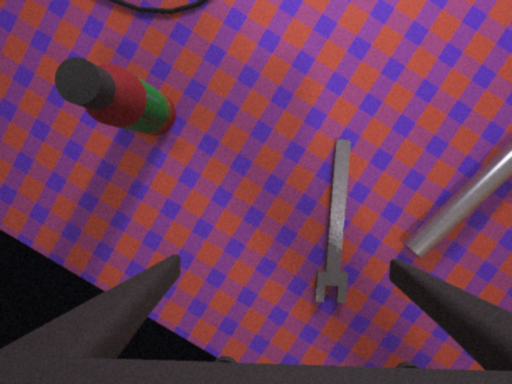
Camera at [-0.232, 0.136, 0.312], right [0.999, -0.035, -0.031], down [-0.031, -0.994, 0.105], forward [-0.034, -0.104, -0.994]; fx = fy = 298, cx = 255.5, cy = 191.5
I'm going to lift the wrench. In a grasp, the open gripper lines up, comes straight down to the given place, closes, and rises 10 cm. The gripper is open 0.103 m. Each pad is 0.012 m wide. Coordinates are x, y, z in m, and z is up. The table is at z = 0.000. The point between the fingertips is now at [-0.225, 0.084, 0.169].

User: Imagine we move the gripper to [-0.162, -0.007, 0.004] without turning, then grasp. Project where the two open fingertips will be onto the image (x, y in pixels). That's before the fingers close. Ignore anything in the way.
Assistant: [287, 291] and [383, 294]

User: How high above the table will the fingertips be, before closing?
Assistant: 0.004 m

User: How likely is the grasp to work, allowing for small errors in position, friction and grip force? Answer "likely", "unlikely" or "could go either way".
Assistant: could go either way

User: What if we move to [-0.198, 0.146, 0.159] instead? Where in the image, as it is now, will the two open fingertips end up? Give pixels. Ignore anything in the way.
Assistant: [231, 139] and [438, 140]

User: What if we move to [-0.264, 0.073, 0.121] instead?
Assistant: [143, 256] and [298, 259]

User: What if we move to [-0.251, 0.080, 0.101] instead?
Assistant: [171, 238] and [312, 240]

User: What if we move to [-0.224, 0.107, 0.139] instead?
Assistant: [193, 208] and [370, 211]

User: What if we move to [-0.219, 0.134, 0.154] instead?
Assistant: [193, 162] and [390, 164]

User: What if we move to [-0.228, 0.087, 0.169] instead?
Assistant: [174, 259] and [382, 263]

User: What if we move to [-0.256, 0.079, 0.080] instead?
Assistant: [174, 232] and [303, 234]
